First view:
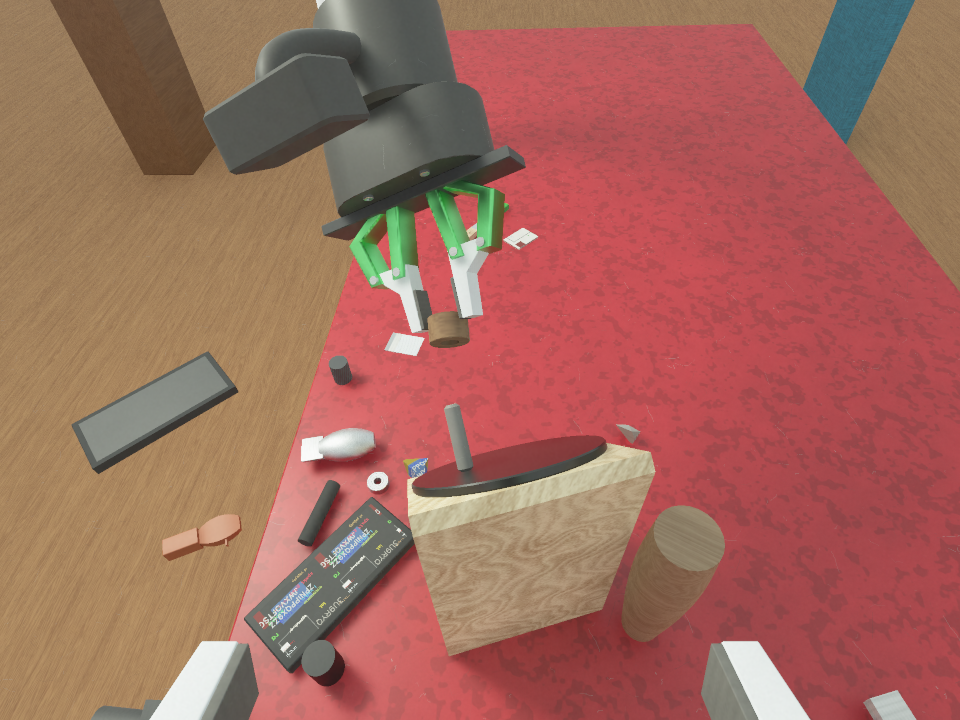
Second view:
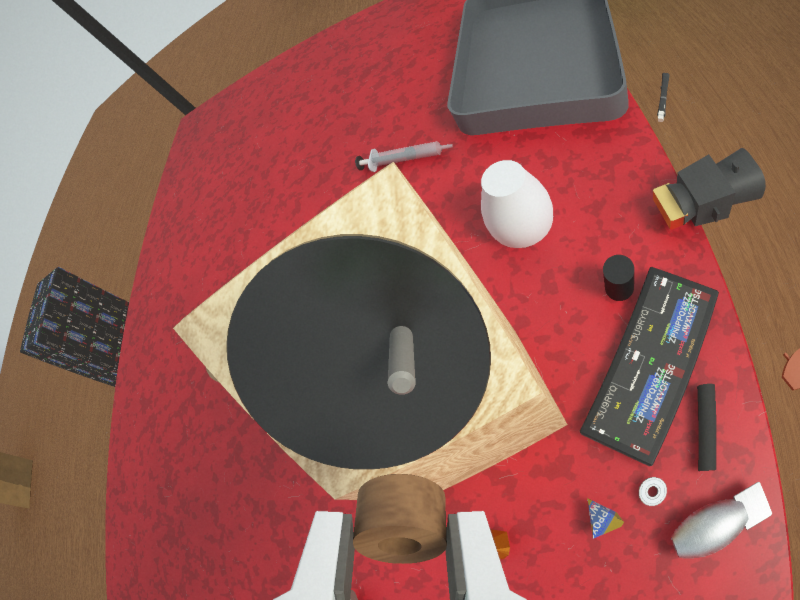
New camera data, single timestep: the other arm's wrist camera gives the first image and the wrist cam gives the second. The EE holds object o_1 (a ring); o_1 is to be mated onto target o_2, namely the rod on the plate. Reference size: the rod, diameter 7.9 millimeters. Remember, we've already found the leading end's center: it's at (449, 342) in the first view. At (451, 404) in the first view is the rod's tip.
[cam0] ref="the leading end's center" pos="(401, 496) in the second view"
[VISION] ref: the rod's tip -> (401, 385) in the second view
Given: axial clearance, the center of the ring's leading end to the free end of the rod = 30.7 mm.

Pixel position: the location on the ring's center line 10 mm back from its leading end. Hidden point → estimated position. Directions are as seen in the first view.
(448, 324)

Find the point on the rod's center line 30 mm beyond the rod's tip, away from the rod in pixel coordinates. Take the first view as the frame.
(437, 345)

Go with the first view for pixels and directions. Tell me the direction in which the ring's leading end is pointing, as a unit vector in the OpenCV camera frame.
[0.10, 0.97, -0.23]

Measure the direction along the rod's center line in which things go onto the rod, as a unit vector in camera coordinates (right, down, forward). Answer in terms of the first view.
[0.23, 0.97, -0.04]

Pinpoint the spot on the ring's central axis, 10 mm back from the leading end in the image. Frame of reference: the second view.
(400, 533)

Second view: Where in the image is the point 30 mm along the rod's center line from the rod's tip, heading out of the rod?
(402, 455)

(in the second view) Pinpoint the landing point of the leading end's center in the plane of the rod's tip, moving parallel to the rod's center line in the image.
(401, 422)

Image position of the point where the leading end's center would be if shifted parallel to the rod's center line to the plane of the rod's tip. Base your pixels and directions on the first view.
(463, 401)

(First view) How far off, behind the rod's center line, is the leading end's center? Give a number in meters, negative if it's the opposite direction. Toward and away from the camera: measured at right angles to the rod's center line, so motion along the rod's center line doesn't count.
0.011

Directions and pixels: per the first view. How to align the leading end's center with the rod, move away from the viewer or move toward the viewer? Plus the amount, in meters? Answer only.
0.011 m toward

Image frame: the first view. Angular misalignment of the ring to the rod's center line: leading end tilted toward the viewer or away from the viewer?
Toward

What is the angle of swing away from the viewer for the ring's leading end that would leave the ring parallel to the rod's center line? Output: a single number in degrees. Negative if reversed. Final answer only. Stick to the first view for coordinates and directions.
11

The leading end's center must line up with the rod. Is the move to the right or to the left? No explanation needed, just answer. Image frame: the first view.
Left

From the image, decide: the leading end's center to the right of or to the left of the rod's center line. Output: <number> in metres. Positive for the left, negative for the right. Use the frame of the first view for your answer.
-0.006

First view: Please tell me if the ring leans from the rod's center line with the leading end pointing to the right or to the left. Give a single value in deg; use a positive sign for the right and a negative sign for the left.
-8

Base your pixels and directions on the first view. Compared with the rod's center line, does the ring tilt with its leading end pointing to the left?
Yes
